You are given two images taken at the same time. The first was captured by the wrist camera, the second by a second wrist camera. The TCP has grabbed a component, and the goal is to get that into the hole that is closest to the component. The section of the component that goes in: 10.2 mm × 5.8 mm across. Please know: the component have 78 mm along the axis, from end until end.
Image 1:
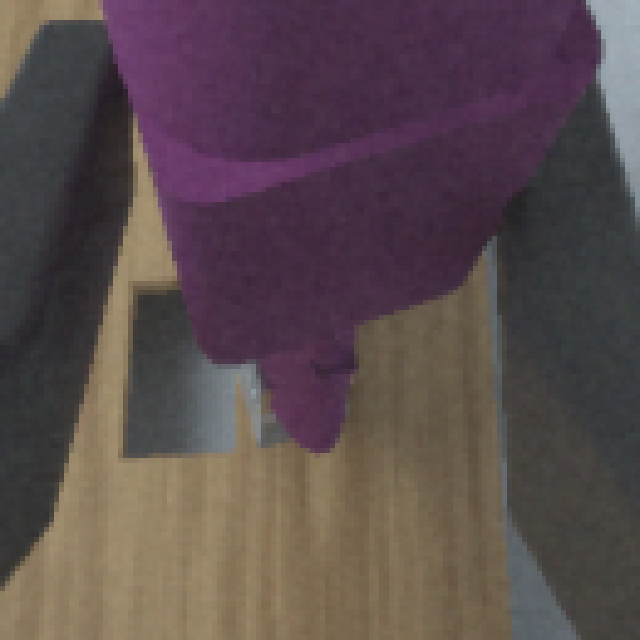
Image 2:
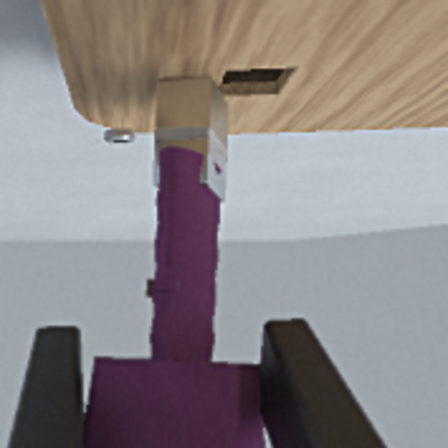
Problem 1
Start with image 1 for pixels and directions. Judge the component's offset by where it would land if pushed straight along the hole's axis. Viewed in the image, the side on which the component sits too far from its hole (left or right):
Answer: Right
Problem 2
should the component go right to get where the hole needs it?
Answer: no
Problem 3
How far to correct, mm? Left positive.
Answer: 6.3 mm
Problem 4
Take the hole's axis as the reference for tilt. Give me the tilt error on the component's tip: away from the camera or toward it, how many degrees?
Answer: Away from the camera, 5°
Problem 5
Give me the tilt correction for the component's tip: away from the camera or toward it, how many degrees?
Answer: Toward the camera, 5°
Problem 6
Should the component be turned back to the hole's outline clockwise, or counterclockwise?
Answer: clockwise
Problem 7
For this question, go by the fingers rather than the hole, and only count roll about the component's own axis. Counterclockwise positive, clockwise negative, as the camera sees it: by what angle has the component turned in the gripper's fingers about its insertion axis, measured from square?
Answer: 20°
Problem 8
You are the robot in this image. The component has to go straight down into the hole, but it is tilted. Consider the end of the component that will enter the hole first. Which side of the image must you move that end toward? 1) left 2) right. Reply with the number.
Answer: 2
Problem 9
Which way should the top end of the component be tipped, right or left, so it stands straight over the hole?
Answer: It should be tipped left.
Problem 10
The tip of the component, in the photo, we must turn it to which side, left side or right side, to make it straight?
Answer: right
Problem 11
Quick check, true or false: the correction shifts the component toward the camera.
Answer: False
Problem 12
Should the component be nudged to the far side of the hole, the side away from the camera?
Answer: Yes
